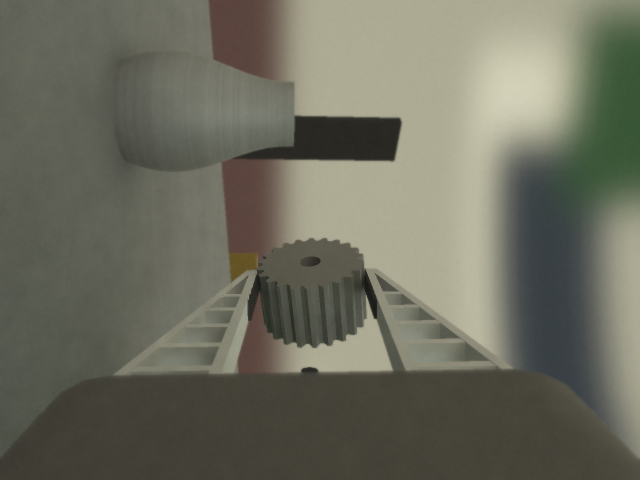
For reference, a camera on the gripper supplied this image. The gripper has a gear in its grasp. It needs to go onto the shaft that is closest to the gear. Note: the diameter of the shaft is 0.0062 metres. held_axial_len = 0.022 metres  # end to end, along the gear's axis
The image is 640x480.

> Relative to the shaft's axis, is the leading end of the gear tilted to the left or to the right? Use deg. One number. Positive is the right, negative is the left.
5.7
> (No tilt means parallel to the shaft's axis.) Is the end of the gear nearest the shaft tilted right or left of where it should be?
right
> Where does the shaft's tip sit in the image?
[309, 370]
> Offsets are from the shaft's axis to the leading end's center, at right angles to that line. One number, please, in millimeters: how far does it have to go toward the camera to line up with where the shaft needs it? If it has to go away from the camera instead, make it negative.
+4 mm
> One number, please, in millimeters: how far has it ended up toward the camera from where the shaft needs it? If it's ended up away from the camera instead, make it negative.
-4 mm
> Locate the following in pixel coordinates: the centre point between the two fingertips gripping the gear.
[311, 276]
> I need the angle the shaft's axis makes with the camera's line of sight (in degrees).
66.5
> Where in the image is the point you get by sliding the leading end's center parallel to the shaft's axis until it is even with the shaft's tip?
[314, 366]
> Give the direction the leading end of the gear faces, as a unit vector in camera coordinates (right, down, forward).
[0.08, 0.90, 0.43]
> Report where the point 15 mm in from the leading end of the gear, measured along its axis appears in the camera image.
[311, 279]
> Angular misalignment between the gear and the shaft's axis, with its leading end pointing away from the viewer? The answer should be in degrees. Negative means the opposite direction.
15.4
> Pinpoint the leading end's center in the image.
[315, 316]
